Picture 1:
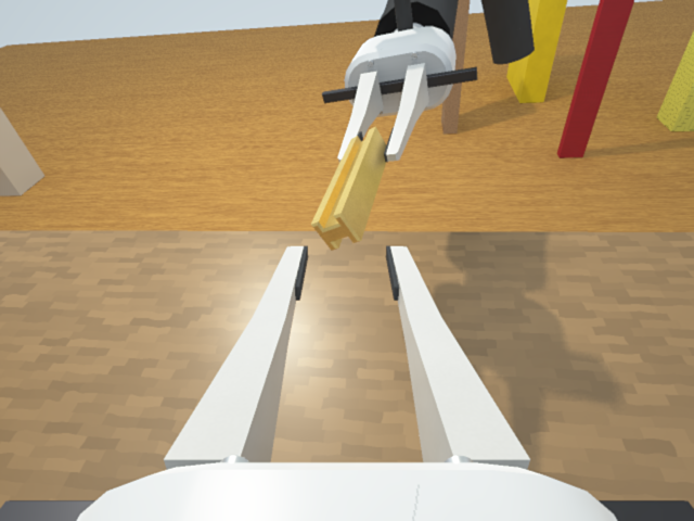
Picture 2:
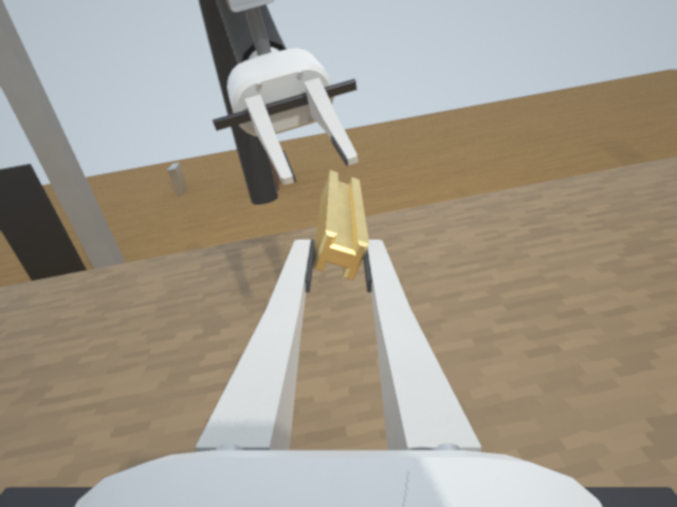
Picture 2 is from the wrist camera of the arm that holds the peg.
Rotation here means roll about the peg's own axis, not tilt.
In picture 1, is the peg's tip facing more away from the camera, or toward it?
toward
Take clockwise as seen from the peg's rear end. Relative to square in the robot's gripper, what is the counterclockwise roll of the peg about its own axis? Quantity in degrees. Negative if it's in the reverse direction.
-19
